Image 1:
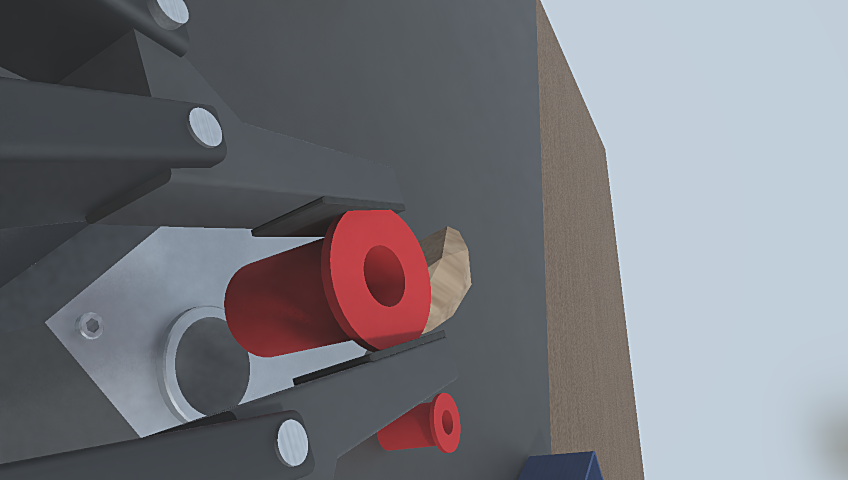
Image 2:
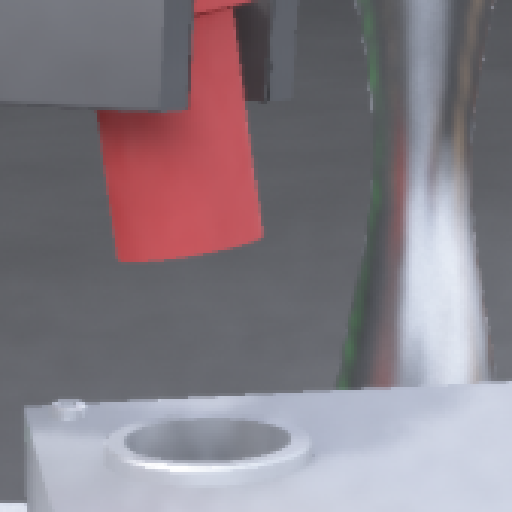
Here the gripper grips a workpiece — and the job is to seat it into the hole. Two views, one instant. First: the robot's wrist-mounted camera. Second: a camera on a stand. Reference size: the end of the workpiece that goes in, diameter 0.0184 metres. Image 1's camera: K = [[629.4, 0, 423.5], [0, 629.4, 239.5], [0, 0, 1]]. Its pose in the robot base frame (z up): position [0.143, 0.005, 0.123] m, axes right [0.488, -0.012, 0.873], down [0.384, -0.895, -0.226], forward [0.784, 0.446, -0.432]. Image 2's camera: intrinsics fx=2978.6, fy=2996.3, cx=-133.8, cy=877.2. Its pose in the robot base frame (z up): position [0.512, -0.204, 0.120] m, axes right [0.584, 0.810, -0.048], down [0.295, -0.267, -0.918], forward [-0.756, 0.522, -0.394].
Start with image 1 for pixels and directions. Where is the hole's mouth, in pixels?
(215, 365)
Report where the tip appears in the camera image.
(265, 309)
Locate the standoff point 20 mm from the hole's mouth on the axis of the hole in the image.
(287, 351)
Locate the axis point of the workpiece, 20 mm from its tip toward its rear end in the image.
(339, 288)
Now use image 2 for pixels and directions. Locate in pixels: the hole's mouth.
(207, 439)
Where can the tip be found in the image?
(189, 247)
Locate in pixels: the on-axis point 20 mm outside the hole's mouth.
(206, 280)
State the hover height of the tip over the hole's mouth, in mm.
21.9
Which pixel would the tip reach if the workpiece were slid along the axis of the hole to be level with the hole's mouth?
(190, 417)
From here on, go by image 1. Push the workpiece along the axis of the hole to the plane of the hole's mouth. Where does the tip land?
(184, 328)
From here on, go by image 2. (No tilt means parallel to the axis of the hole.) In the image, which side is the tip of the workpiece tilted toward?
Right
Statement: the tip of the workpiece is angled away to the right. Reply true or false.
true
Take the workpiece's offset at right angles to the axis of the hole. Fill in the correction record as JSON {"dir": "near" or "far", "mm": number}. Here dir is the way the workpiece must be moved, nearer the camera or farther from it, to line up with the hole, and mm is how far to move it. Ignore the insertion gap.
{"dir": "near", "mm": 10.9}
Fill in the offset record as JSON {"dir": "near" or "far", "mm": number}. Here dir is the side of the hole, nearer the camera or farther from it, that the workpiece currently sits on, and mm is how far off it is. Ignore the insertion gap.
{"dir": "far", "mm": 10.9}
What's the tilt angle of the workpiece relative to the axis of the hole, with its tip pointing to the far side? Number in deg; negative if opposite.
-5
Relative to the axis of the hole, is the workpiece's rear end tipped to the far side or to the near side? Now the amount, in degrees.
5° to the far side
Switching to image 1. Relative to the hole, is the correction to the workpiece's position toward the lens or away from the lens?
Away from the lens
